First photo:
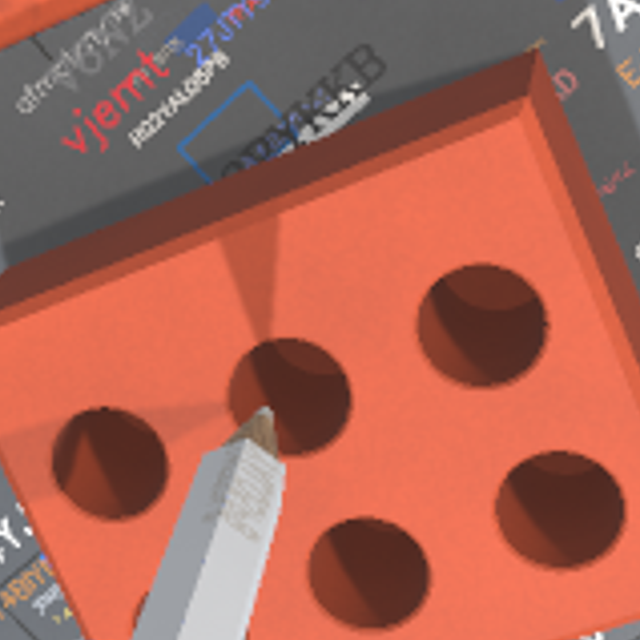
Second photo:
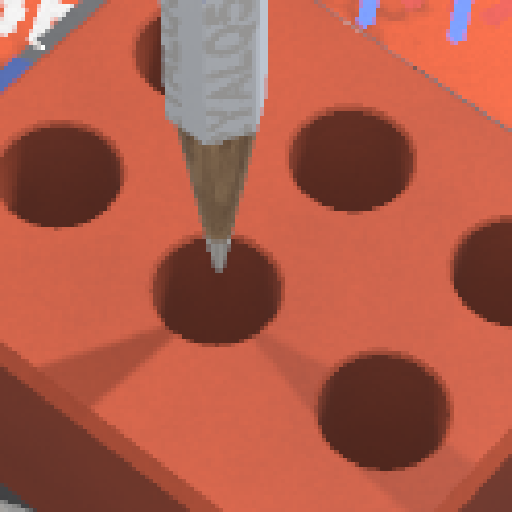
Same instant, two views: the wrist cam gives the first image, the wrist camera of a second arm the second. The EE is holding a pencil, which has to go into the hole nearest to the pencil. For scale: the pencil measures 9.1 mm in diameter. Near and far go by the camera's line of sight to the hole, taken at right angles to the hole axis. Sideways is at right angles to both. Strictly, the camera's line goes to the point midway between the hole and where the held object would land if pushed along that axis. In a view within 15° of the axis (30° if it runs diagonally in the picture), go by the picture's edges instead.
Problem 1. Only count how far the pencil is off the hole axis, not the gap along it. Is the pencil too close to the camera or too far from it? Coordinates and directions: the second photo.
Too close

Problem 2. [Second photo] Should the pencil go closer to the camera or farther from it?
Farther

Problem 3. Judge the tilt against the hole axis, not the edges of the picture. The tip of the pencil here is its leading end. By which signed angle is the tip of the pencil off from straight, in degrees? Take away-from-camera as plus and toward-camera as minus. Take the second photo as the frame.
-2°

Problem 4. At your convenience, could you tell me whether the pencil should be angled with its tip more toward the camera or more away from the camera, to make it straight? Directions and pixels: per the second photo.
Away

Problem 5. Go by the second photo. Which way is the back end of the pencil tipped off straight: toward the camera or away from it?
The back end is tipped away from the camera.
